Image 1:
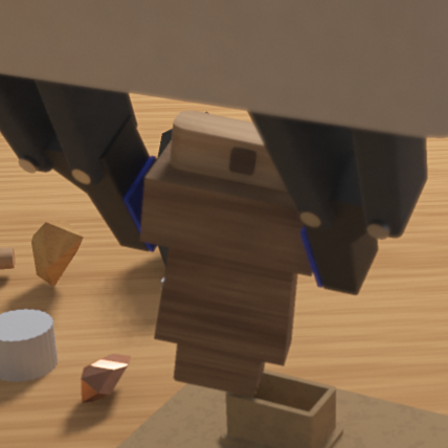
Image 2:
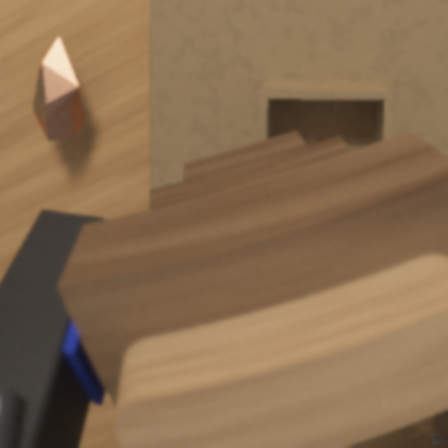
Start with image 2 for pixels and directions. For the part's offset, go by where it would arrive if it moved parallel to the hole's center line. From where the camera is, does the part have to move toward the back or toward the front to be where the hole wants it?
front

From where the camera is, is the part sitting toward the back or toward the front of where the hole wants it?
back

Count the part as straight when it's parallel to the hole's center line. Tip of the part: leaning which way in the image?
Left

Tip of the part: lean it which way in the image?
Right

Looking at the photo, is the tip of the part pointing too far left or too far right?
It's pointing too far left.

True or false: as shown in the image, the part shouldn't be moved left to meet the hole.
True

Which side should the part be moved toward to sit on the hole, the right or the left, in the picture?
right

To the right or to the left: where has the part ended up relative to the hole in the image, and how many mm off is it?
To the left, 13.7 mm

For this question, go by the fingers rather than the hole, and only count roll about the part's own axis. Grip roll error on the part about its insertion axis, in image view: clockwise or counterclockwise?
counterclockwise

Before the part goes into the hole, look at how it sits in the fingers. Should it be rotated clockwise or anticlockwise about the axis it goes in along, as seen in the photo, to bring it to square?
It should be rotated clockwise.

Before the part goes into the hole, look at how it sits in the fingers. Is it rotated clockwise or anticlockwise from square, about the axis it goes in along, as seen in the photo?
It's rotated anticlockwise from square.

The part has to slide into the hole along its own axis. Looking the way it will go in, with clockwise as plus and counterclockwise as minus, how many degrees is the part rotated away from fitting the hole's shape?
-17°

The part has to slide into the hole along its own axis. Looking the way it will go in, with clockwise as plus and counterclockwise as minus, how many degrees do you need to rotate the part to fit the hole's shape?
+17°

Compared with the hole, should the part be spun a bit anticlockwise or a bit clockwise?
clockwise
